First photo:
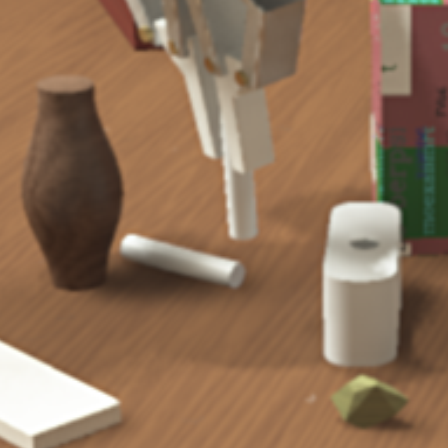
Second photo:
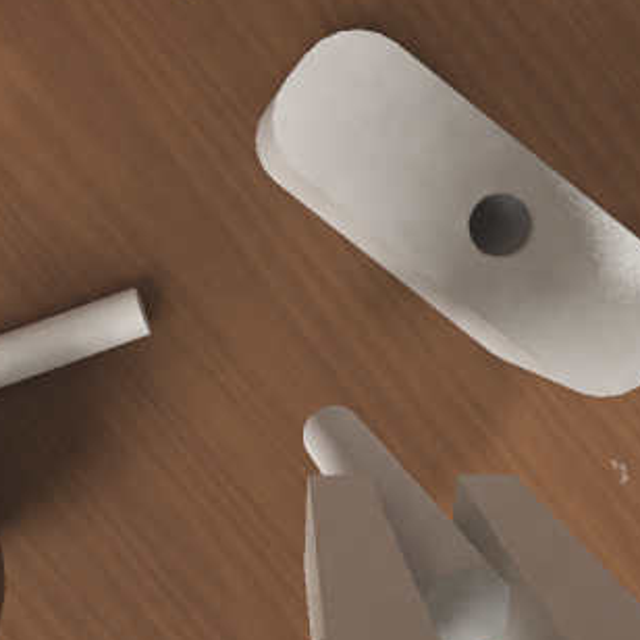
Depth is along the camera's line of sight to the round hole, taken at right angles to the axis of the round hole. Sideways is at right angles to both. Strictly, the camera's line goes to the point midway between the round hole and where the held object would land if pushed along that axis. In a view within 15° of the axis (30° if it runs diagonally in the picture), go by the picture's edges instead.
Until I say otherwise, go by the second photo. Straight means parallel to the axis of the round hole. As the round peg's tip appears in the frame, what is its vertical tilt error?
Tip tilted up
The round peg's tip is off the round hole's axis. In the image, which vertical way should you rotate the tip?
Down
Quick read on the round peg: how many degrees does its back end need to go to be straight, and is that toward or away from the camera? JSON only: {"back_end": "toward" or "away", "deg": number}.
{"back_end": "toward", "deg": 8}
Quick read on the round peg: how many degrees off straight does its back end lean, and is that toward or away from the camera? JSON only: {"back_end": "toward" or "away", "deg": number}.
{"back_end": "away", "deg": 8}
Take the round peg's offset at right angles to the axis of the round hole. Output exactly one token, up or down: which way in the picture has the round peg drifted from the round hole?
down
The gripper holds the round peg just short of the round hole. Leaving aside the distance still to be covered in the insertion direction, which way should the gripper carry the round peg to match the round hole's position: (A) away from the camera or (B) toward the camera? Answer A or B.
A
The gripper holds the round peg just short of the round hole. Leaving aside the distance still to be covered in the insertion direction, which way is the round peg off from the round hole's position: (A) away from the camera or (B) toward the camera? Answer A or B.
B
